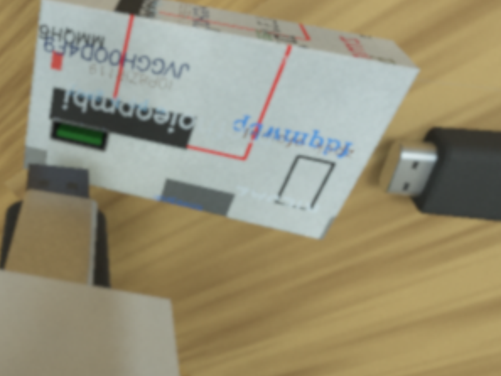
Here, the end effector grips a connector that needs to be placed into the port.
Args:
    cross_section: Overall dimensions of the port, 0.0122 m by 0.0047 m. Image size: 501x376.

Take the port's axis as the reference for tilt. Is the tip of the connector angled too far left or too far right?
Too far left

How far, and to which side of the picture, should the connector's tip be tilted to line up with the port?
13° to the right

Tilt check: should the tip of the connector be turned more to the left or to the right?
right

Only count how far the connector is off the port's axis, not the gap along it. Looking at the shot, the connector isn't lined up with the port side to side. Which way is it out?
Left

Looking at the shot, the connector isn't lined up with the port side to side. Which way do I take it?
Right

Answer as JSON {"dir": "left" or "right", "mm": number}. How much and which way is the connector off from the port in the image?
{"dir": "left", "mm": 1.0}

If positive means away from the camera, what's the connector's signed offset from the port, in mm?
+2.7 mm

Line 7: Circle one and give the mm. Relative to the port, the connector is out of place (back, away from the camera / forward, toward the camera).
Back, away from the camera, 2.7 mm

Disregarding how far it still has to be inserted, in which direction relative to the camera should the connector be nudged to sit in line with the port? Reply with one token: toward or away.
toward
